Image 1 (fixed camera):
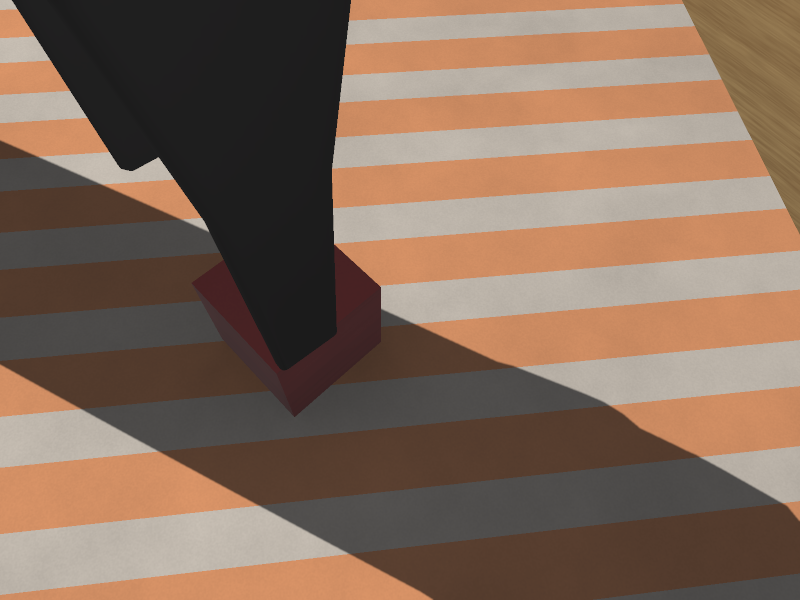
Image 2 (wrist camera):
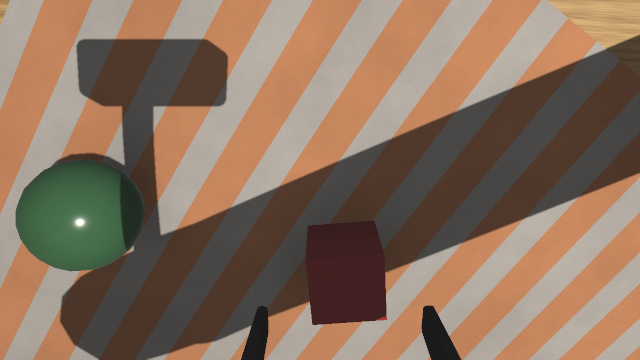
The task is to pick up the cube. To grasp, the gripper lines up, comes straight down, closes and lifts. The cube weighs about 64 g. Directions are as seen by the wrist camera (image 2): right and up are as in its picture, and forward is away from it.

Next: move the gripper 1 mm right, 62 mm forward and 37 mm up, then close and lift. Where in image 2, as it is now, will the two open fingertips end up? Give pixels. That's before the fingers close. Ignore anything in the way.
(284, 217) and (397, 217)

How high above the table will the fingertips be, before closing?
12 mm

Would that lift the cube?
No.

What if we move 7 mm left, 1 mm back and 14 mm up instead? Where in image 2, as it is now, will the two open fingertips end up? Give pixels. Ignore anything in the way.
(250, 287) and (405, 286)

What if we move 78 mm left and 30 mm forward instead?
(122, 297) and (253, 296)

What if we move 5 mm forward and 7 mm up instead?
(269, 298) and (419, 297)

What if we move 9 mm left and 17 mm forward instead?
(252, 306) and (393, 305)

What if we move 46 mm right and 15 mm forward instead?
(371, 306) and (512, 306)

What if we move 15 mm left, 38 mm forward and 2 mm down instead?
(249, 296) and (375, 296)

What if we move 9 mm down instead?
(268, 337) and (422, 337)
